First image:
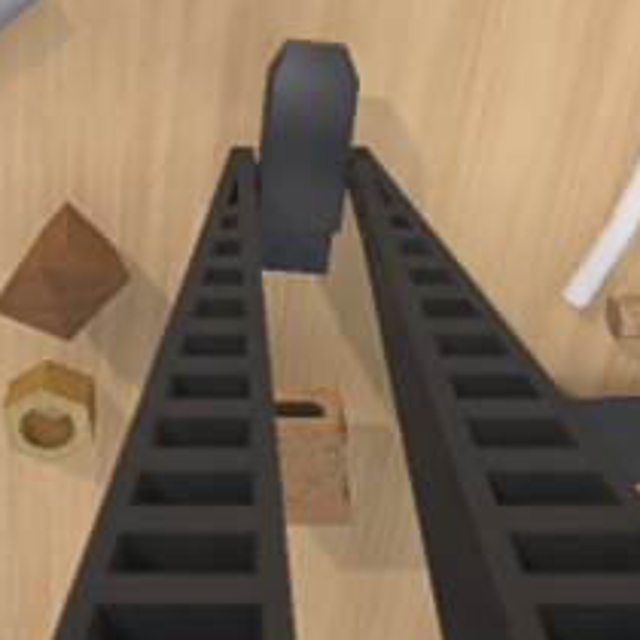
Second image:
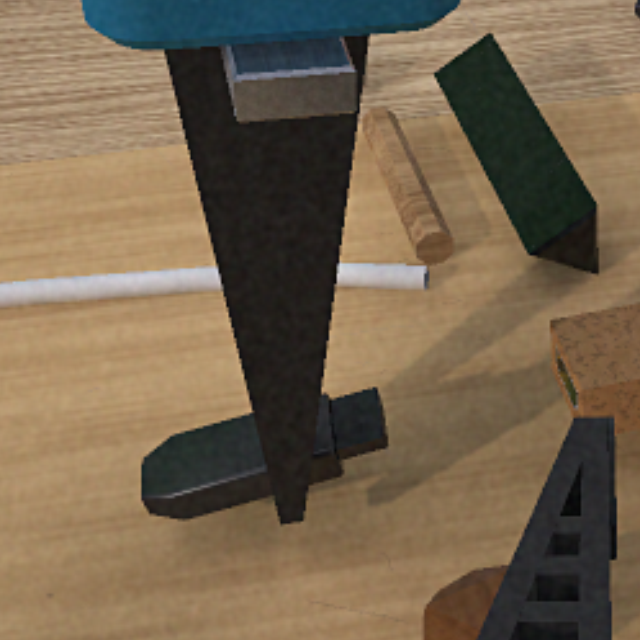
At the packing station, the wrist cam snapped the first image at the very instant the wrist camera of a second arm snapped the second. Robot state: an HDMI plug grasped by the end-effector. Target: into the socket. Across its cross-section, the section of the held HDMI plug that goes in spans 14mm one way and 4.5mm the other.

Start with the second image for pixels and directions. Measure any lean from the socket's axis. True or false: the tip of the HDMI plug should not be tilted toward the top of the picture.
True

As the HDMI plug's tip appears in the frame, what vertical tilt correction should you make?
Tip tilted down

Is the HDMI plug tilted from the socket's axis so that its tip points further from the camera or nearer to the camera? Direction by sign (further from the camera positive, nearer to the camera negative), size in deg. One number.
-11

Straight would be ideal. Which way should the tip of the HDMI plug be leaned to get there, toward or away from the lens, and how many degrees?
Away from the lens, 11°

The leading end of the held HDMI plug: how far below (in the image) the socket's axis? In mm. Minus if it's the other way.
+0.6
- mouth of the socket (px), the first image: [291, 409]
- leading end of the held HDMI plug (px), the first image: [290, 268]
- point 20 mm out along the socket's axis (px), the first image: [294, 331]
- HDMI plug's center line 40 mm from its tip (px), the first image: [313, 66]
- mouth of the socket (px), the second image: [566, 379]
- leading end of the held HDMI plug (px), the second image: [383, 420]
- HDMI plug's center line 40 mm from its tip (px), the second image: [170, 479]
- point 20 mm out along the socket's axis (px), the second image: [463, 400]
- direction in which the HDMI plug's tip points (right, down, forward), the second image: [0.96, -0.27, 0.04]
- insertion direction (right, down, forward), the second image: [0.96, -0.18, 0.23]
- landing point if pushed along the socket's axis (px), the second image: [568, 382]
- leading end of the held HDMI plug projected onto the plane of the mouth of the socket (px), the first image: [284, 411]
